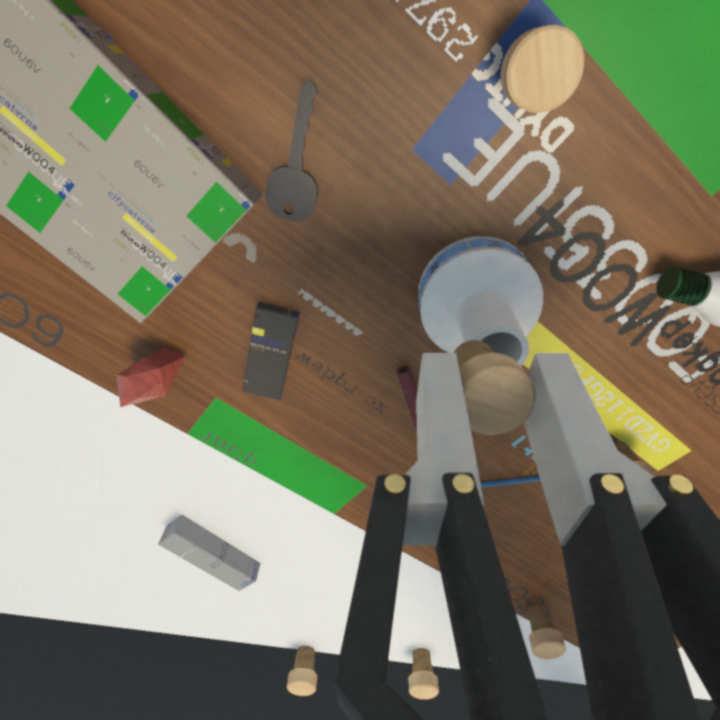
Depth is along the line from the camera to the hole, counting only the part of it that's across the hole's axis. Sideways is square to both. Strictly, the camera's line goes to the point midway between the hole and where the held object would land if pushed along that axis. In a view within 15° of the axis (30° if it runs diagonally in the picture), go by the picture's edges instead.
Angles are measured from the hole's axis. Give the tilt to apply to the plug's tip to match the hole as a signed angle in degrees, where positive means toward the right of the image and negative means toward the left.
+7°
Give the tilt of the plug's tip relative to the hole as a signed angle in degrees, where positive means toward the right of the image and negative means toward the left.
-7°
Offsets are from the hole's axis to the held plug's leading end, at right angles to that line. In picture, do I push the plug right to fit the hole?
Yes
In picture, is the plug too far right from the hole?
No
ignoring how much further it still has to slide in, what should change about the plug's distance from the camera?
make it farther
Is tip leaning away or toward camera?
away
